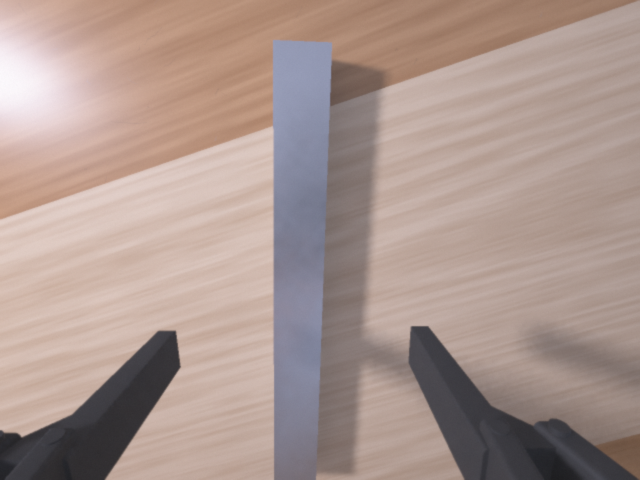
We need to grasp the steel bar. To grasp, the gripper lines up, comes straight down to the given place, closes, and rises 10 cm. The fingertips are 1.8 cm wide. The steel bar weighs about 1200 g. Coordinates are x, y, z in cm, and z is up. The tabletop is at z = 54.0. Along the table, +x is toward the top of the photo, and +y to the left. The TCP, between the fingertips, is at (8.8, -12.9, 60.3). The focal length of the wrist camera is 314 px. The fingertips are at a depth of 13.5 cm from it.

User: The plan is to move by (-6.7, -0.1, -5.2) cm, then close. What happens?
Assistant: It swings in the fingers, since they grip too far from its center of mass.

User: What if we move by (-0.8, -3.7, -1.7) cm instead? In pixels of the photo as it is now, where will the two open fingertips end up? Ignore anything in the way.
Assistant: (271, 343) and (473, 339)

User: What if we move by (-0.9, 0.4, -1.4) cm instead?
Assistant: (185, 349) and (392, 345)

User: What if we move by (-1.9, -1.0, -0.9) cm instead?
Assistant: (212, 374) and (421, 370)
